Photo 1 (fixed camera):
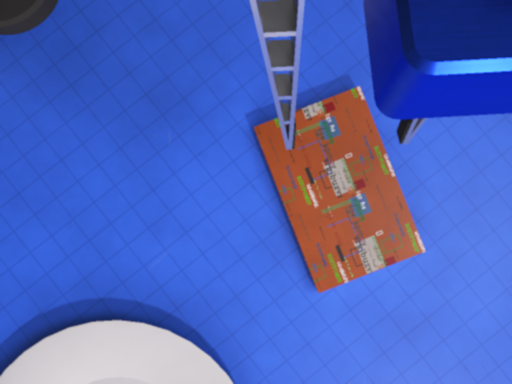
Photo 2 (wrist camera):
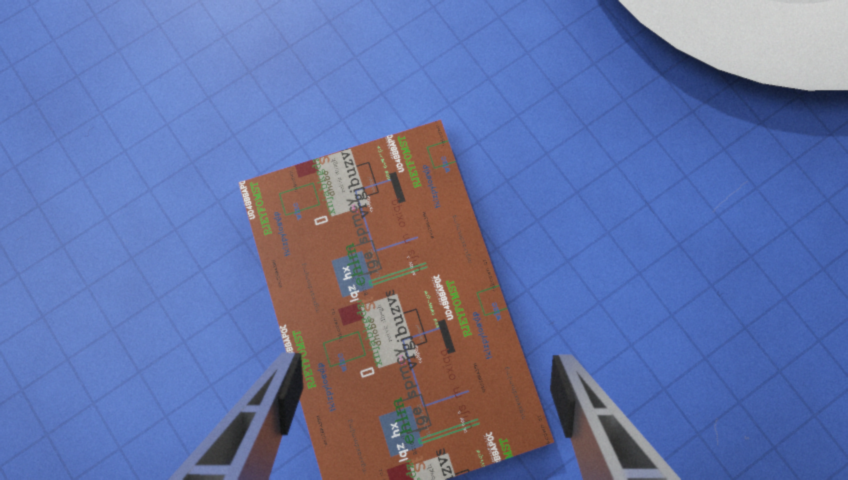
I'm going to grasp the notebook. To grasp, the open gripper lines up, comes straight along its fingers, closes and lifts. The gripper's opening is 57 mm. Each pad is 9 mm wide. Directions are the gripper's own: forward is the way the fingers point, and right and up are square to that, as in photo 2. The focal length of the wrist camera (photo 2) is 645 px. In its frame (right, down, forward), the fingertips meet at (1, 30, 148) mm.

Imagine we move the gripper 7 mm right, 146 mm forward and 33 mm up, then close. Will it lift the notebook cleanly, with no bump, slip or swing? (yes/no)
no
